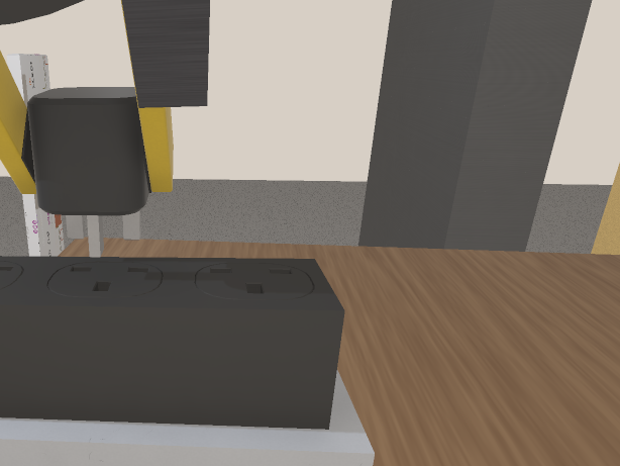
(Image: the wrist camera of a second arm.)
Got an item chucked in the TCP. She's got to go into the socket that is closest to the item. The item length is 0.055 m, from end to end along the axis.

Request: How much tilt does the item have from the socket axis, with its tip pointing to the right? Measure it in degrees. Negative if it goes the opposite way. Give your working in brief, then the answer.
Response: Tip at (100, 246)
50 mm back along its center line: (92, 106)
If it were straight, that would be at (92, 105)
The difference has a component of 0.7 px to the right
At about 2.97 px/mm, that's 0.7 / 2.97 = 0.2 mm
Its rear end leans asin(0.2 / 50) = 0° that way
Final answer: 0

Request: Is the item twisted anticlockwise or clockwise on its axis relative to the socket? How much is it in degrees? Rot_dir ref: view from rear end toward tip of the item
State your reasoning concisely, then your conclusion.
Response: Across its tip, its midline runs from (63, 246) to (137, 247)
Matched to the socket, that would run from (63, 246) to (137, 247)
So it's rolled about 0°
Final answer: 0°

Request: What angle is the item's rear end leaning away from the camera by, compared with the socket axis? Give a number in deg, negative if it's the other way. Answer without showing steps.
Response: -3

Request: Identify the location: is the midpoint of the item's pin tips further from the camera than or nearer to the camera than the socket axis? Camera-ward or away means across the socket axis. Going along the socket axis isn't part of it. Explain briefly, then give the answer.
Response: Tip at (100, 246), socket at (105, 278)
Gap along the axis ≈ 8.7 mm
Pushed straight in, it lands at (101, 268)
Its miss has a component of 9.7 px further from the camera
Scale that way ≈ 0.94 px/mm
Offset = 9.7 / 0.94 = 10.3 mm
Final answer: Further
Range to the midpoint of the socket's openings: 19.9 cm
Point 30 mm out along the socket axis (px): (101, 196)
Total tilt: 3°
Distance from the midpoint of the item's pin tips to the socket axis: 10.4 mm
